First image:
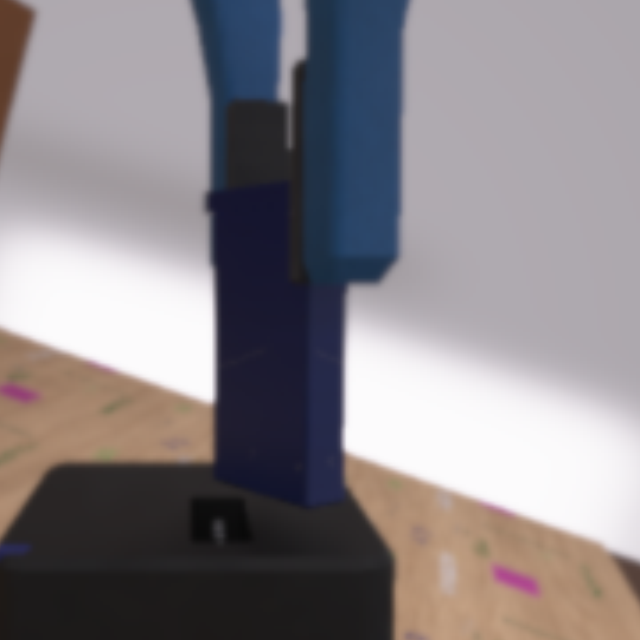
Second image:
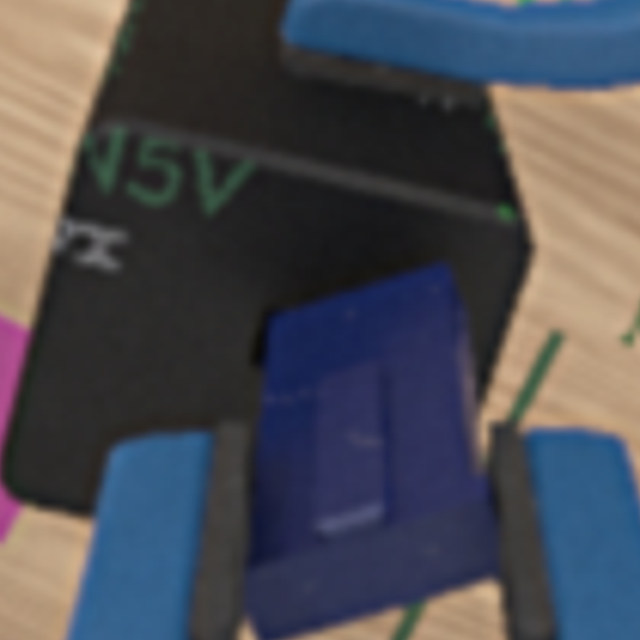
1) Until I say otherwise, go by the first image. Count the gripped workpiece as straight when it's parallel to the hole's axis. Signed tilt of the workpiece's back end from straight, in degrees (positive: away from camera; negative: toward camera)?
+2°
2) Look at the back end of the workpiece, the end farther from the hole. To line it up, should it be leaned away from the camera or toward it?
Toward it
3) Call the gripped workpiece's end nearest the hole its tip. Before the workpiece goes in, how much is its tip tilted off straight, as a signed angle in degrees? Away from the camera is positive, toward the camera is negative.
-2°
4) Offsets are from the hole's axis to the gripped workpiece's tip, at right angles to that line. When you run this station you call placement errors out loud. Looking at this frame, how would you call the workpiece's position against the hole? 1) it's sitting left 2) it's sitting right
2
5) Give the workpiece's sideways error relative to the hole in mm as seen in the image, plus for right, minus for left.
+4.8 mm
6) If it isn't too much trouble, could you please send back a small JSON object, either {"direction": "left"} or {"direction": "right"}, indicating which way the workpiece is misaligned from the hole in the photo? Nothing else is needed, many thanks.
{"direction": "right"}
